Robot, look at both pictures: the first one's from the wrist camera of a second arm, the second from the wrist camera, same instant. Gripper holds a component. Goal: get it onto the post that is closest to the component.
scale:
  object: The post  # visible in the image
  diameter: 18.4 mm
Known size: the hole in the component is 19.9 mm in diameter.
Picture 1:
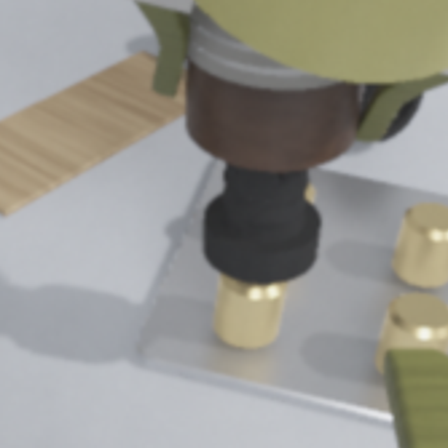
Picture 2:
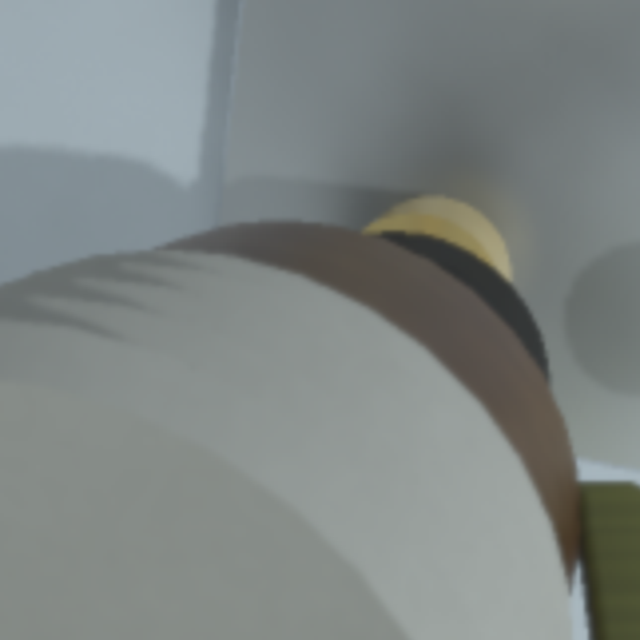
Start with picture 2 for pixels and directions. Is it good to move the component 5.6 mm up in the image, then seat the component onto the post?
Not yet. Tilt the component's rear end 4 degrees right, pivoting on its leading end. Then make that move, and slide it straight on.
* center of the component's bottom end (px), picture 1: (259, 249)
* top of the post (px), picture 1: (254, 271)
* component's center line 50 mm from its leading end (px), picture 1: (274, 73)
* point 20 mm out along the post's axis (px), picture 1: (265, 210)
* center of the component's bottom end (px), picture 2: (398, 382)
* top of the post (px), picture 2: (413, 303)
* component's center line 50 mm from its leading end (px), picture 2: (233, 580)
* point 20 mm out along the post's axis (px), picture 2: (386, 343)
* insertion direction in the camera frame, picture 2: [0.11, -0.26, 0.96]
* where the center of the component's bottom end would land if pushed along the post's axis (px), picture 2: (413, 356)
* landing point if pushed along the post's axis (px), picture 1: (253, 284)

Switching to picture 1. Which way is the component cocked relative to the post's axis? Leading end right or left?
right

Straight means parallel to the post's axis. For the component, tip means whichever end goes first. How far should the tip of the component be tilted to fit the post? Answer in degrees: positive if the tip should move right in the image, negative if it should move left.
-4°
